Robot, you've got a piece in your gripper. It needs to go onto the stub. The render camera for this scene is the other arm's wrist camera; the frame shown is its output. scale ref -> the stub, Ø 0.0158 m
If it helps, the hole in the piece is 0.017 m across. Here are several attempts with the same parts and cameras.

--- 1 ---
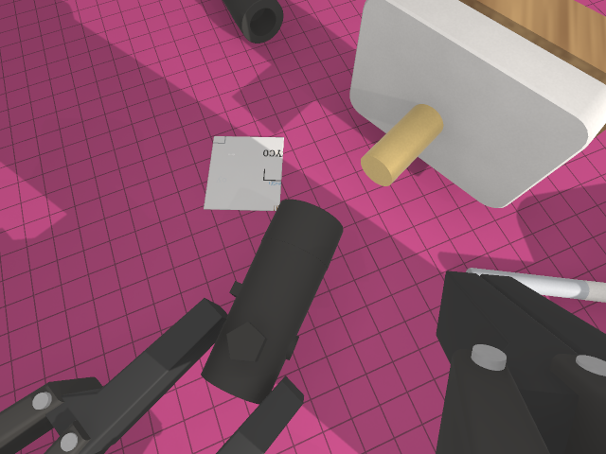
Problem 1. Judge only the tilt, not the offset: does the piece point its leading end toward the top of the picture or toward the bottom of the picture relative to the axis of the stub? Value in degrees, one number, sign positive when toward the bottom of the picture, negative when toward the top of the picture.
-20
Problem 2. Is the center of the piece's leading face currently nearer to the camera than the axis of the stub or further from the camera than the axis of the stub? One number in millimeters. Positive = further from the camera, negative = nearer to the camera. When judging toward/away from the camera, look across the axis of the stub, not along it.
6
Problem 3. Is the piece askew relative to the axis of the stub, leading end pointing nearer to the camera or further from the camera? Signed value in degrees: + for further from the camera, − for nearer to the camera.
5
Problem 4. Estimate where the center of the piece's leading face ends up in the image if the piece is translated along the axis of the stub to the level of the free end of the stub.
[361, 168]
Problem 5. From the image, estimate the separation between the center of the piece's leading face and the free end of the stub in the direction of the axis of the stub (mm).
31 mm

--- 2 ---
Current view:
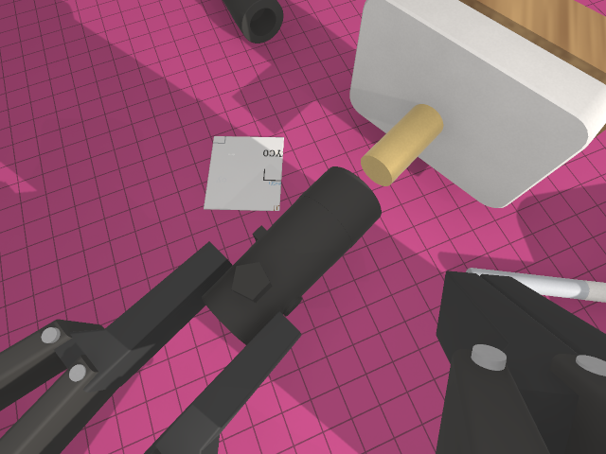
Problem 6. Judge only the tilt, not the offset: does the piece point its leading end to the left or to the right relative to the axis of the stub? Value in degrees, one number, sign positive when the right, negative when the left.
0
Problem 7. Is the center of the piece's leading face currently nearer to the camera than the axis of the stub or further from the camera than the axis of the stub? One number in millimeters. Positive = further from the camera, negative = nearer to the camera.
0
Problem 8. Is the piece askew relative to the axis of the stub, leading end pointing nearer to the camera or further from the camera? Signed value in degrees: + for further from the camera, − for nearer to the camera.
0
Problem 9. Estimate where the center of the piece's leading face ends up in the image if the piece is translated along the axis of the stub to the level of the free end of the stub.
[375, 171]
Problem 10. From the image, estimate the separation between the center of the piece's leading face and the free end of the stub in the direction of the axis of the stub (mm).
14 mm

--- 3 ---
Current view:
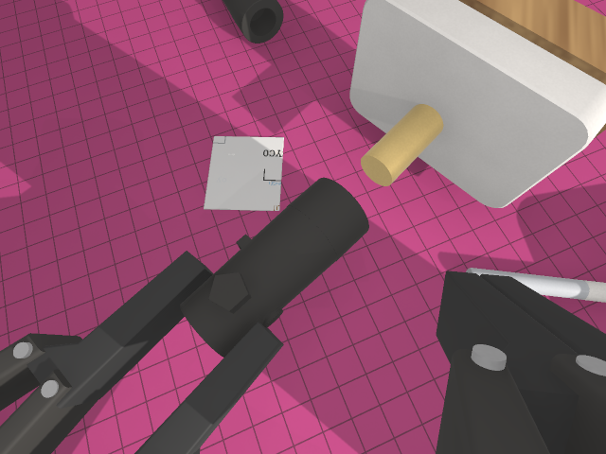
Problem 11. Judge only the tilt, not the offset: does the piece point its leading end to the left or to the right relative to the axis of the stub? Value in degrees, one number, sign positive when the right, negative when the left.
3
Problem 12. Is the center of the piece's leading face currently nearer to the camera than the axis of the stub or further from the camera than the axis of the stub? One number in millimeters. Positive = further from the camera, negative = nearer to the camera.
-1
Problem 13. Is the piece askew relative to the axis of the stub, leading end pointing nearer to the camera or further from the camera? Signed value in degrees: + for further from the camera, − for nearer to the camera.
0
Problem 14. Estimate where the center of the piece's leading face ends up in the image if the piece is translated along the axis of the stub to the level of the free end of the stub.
[376, 171]
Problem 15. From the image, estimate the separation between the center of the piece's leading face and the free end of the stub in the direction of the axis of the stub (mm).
21 mm

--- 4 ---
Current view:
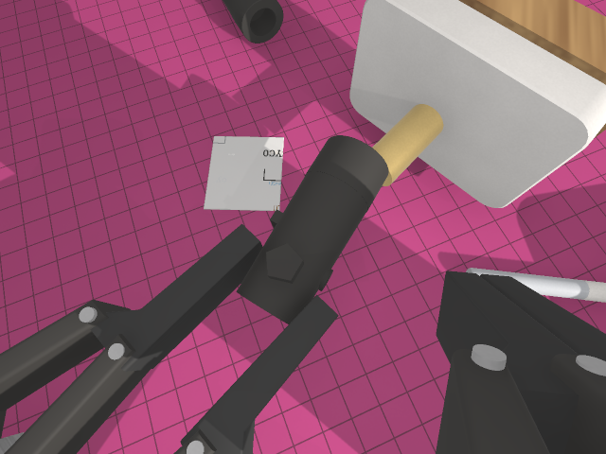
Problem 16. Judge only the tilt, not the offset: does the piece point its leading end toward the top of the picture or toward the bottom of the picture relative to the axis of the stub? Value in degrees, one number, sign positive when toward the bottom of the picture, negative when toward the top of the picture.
-13
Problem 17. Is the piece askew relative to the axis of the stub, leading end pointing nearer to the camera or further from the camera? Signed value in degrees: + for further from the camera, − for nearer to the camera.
0
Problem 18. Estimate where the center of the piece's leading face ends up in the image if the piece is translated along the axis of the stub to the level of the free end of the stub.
[362, 153]
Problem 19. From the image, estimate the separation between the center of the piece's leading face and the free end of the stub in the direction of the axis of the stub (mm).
3 mm

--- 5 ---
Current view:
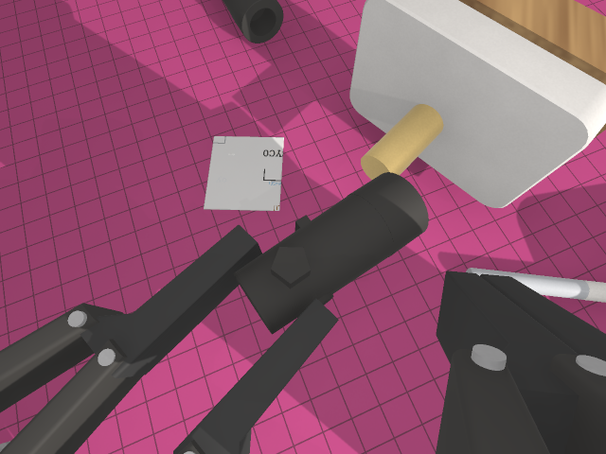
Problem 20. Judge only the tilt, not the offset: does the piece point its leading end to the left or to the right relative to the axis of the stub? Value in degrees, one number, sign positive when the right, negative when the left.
12
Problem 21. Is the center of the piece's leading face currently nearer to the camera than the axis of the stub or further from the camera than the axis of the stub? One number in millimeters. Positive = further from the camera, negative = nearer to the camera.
-3
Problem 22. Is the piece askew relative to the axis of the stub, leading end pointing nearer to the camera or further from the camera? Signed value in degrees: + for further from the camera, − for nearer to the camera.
3
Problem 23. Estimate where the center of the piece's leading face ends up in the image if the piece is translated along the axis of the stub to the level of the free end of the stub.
[408, 196]
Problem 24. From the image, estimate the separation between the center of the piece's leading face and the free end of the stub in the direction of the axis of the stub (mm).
4 mm

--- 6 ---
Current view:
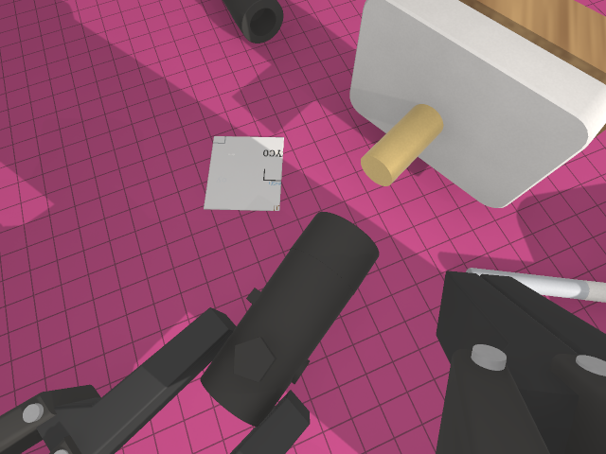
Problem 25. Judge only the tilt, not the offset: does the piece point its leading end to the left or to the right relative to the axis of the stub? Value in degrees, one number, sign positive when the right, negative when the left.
-8
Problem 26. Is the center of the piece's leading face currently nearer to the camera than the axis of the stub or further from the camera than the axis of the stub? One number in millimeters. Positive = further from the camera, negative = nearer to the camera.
-3
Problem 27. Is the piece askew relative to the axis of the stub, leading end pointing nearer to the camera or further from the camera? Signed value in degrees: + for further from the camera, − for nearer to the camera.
2
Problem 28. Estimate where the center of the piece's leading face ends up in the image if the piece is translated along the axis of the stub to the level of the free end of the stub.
[396, 184]
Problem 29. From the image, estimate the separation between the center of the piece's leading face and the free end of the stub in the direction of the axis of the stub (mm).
29 mm

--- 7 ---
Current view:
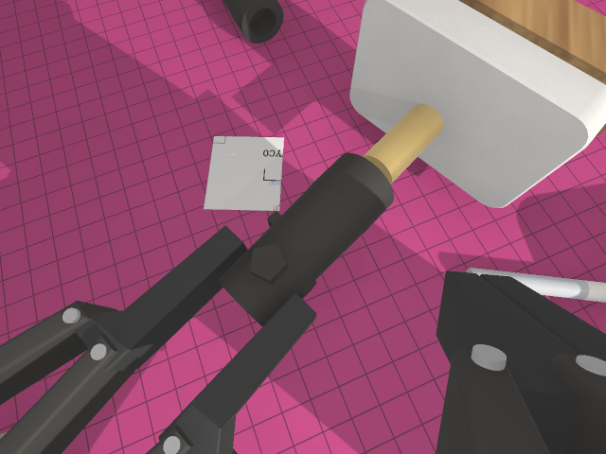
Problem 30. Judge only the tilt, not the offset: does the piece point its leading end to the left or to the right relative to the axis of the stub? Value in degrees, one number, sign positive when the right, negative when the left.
0
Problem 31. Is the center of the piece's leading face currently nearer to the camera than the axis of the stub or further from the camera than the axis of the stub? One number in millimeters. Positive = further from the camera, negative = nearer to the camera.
0
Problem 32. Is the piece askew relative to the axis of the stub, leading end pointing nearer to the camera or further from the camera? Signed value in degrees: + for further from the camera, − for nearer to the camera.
0
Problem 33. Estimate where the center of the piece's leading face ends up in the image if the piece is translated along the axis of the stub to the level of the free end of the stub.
[375, 170]
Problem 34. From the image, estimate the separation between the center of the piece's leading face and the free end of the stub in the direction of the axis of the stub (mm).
6 mm

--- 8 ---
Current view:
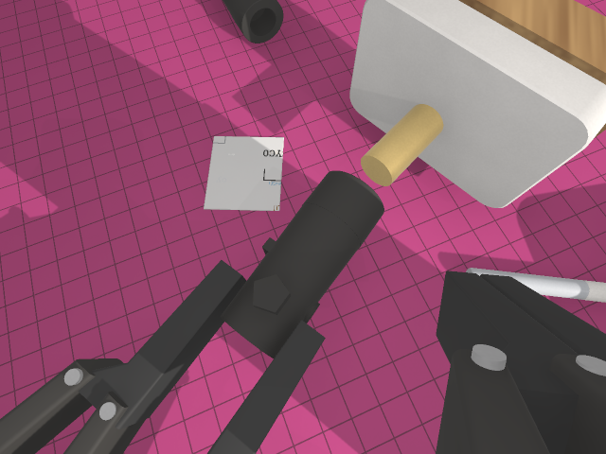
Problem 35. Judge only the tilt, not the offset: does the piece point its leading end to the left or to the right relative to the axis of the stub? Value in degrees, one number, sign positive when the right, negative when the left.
-7
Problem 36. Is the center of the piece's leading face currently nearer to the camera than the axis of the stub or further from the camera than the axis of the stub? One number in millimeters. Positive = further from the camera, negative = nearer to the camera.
2
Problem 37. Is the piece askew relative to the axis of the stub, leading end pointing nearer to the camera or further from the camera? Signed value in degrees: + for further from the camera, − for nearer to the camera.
2
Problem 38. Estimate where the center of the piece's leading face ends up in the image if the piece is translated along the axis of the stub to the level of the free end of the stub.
[374, 174]
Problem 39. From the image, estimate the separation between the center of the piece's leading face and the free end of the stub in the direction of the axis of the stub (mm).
13 mm
